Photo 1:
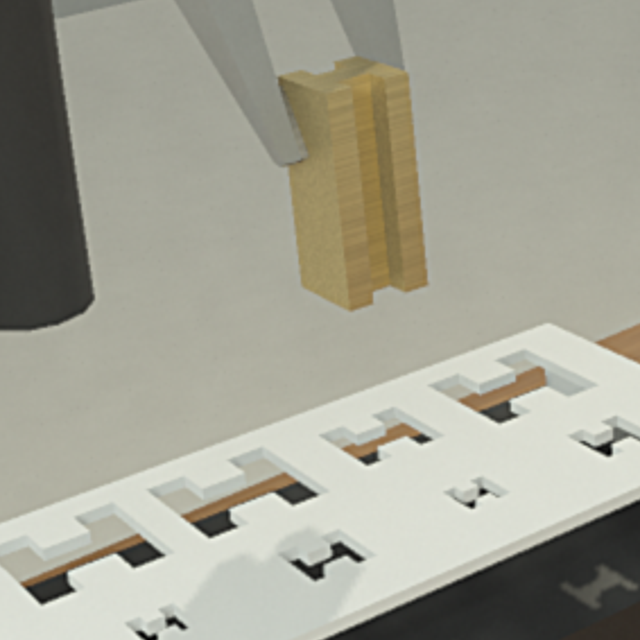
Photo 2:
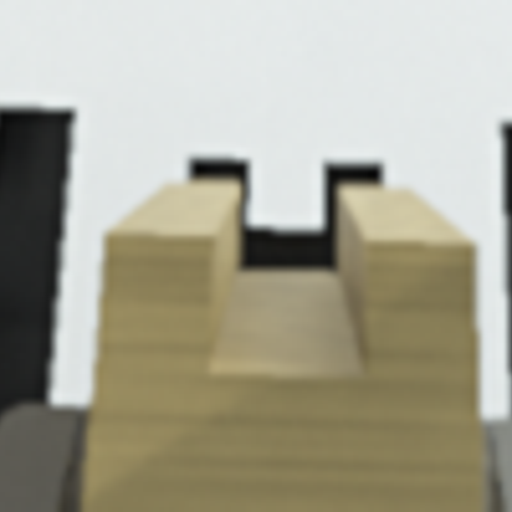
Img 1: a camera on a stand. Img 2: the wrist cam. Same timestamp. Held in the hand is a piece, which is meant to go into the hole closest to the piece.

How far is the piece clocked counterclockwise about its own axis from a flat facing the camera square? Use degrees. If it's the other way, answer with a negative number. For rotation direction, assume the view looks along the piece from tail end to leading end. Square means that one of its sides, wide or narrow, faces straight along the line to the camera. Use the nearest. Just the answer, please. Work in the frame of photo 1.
30
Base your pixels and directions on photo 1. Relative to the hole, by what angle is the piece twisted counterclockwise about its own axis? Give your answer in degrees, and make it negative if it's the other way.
0
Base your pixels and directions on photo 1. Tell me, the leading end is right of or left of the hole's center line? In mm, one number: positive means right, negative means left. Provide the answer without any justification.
0
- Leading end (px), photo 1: [364, 286]
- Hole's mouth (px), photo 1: [381, 435]
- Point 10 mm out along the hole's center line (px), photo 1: [377, 400]
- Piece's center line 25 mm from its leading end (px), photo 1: [354, 193]
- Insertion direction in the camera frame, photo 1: [0.08, 0.95, 0.31]
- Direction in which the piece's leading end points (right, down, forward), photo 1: [0.08, 0.95, 0.32]
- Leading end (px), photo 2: [285, 332]
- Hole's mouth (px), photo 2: [283, 278]
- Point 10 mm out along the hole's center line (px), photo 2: [283, 289]
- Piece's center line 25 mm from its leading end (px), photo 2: [285, 381]
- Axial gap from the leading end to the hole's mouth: 42 mm
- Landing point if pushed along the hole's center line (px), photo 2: [286, 278]
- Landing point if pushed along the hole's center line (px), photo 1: [380, 435]
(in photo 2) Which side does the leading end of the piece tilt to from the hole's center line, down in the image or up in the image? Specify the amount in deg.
0°
